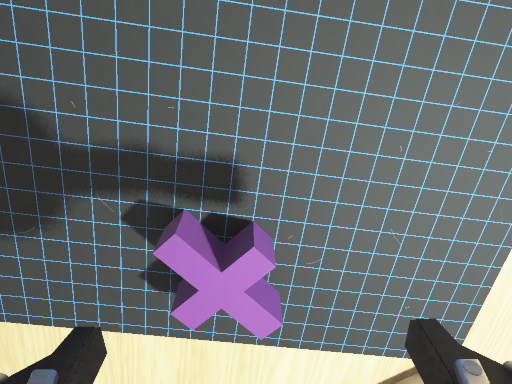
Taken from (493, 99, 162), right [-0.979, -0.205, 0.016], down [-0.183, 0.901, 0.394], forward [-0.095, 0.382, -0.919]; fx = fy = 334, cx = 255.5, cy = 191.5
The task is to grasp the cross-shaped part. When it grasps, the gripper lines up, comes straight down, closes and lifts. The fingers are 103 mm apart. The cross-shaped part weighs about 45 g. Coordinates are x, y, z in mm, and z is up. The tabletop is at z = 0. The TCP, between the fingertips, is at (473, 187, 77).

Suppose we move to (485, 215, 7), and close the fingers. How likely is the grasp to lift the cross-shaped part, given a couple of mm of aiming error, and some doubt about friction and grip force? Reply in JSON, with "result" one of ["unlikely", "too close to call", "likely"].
{"result": "likely"}

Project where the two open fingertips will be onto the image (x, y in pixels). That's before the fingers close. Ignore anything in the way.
(131, 273) and (314, 269)

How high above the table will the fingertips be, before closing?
7 mm

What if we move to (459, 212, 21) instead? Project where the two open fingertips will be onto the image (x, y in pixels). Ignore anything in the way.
(173, 292) and (368, 288)
